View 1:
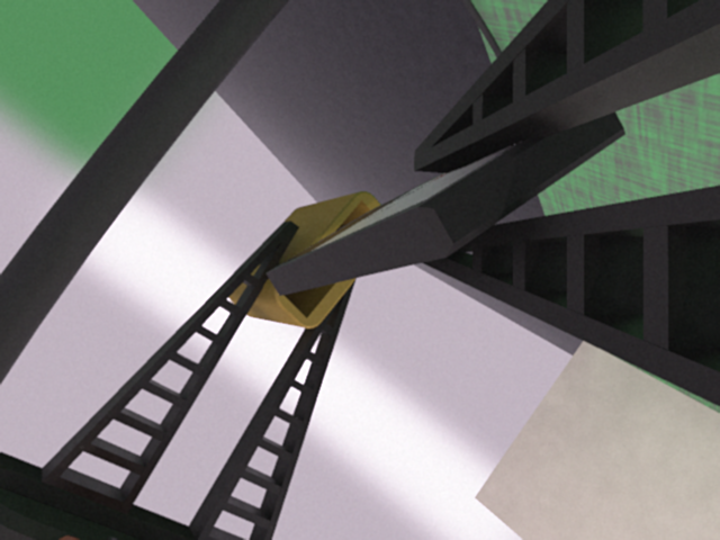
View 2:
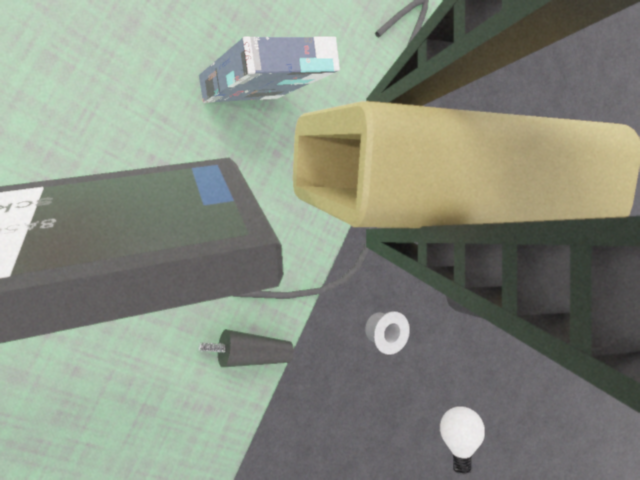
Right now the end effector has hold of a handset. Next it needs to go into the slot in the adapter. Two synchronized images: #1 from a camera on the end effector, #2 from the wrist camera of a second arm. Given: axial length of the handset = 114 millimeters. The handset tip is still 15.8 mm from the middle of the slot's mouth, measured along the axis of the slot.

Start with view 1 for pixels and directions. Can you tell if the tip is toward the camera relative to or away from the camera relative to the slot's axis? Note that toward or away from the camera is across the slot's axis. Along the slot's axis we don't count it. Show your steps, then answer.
View 1: tip at [325, 251], slot at [335, 257]
View 2: tip at [256, 210], slot at [321, 165]
Let g be the gap along the axis, d the offset away from view 1's camera, and s the offset downward in view 1
s ≈ -2.4 mm
In view 1 it looks -3.2 mm out along the axis: 0.47 g + 0.88 d + 0.01 s = -3.2
In view 2 it looks 13.3 mm out along the axis: 0.96 g + 0.19 d - 0.19 s = 13.3
Solving: g = 15.8 mm, d = -12.0 mm
Answer: toward
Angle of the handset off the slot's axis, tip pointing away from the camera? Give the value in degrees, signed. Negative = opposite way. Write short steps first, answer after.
Tip at [325, 251]
50 mm back along its center line: [382, 228]
If it were straight, that would be at [407, 245]
The difference has a component of 22.3 px toward the camera
At about 2.99 px/mm, that's 22.3 / 2.99 = 7.5 mm
Its tail end leans asin(7.5 / 50) = 9° that way, so its tip points away from the camera
Answer: 9
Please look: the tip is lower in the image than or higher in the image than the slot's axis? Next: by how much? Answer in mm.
2.4 mm higher
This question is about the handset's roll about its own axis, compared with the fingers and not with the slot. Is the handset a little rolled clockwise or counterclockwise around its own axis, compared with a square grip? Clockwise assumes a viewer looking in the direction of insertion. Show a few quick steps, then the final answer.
Across its tip, its midline runs from [321, 244] to [330, 259]
Square in the fingers, that would run from [325, 243] to [325, 260]
So it's rolled about 31° counterclockwise
Answer: counterclockwise
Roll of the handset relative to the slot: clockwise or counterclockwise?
clockwise
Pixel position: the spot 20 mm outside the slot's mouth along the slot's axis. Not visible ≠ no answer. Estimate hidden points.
[361, 256]
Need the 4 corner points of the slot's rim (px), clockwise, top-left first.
[361, 200], [383, 225], [306, 318], [281, 293]
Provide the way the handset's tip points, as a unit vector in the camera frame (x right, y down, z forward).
[-0.37, 0.10, 0.92]
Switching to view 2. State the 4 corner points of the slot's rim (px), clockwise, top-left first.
[298, 135], [361, 133], [355, 210], [296, 186]
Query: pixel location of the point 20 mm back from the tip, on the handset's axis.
[159, 225]
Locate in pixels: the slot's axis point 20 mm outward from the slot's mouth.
[234, 161]
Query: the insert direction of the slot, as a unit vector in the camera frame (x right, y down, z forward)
[0.96, 0.01, 0.27]
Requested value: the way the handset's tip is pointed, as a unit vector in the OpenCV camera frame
[0.95, -0.17, 0.28]
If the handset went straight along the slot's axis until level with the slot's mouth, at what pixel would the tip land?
[327, 212]
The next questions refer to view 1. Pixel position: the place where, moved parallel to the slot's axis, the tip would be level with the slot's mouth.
[306, 253]
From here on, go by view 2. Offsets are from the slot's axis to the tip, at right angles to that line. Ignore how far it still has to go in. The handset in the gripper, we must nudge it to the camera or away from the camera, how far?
Away from the camera, 6.5 mm.
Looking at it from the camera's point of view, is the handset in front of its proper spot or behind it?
front
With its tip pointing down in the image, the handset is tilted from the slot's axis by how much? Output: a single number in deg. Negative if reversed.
-10
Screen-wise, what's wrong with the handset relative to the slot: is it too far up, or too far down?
It's too far down on the screen.
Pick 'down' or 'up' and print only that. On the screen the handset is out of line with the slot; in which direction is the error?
down
